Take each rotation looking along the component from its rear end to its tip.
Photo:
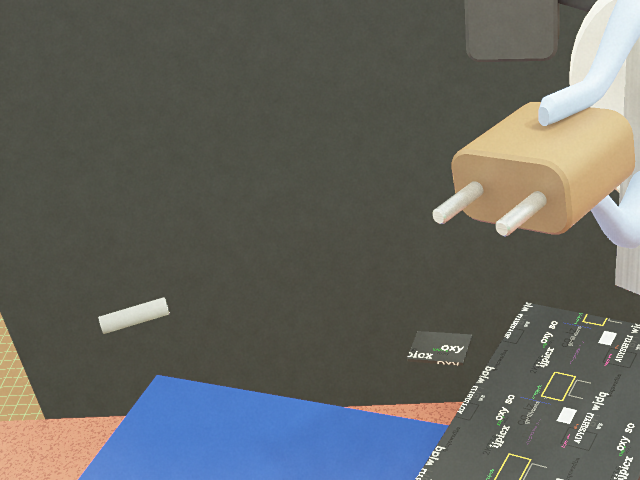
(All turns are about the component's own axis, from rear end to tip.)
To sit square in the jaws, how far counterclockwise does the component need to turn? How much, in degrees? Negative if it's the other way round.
5
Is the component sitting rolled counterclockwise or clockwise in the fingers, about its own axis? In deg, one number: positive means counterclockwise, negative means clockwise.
-5
